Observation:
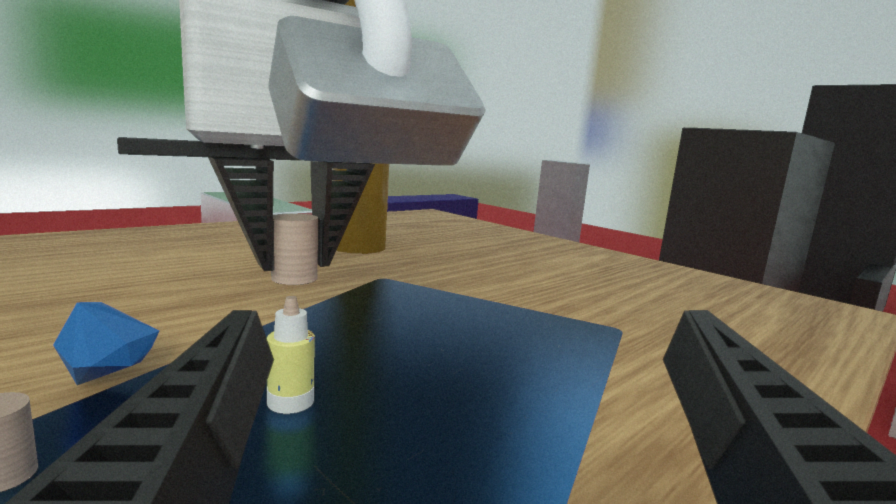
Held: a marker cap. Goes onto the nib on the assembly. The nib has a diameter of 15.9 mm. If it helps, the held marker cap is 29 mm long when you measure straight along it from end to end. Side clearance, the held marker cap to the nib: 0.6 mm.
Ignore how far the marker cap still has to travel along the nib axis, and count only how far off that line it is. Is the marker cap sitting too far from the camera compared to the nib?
No

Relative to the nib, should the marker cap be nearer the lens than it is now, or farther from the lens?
Farther

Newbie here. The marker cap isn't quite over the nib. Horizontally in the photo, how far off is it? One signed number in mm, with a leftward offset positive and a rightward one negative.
-1.5 mm

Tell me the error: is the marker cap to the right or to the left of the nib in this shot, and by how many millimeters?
To the right, 1.5 millimeters

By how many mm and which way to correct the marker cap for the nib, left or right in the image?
1.5 mm left
